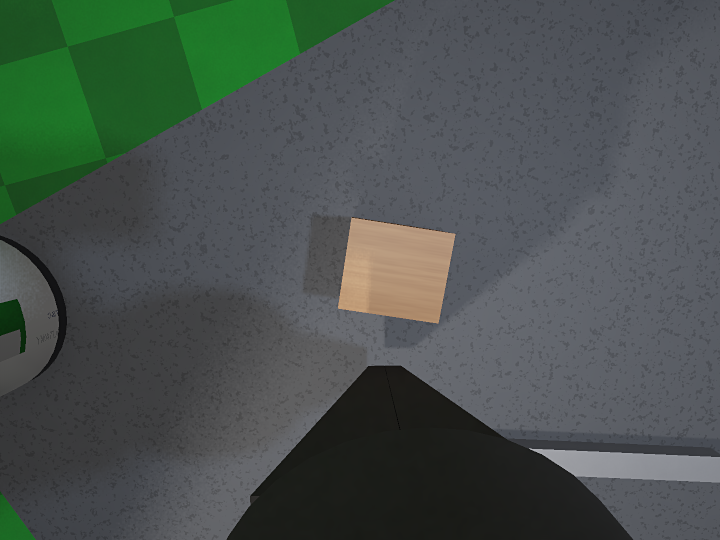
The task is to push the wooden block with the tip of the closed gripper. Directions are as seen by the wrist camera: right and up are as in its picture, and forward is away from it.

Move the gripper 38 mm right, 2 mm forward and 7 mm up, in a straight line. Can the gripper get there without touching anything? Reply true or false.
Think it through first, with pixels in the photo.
Path of the gripper's tip: [384, 382] to [475, 363]
Height above the table: 22 mm to 19 mm
Nothing is in the way.
Answer: true

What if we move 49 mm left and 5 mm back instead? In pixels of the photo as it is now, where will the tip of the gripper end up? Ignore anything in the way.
[262, 386]

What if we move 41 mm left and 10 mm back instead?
[280, 390]
